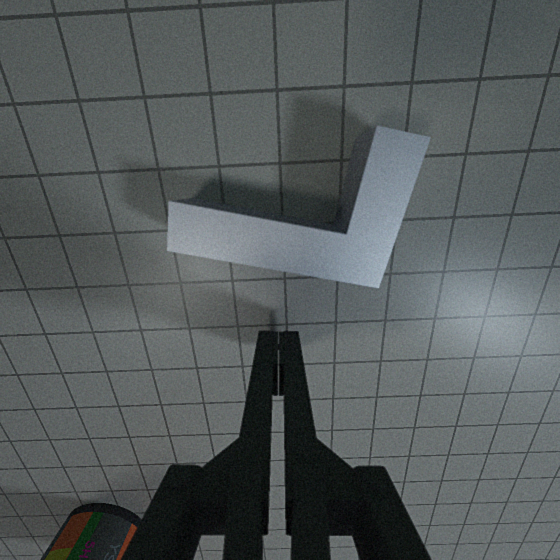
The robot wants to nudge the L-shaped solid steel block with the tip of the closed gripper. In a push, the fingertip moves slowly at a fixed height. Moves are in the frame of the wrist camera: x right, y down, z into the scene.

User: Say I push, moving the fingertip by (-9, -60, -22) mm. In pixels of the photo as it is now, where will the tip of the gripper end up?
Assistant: (253, 196)

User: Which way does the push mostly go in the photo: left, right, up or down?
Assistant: up

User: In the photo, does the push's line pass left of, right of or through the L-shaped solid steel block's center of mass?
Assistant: Left of it

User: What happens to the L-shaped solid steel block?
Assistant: It slides, and turns clockwise by about 35° (seen from above).

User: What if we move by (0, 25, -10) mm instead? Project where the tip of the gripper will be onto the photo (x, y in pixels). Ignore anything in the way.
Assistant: (278, 415)

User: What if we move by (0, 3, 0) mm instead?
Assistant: (278, 353)

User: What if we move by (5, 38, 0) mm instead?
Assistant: (289, 431)
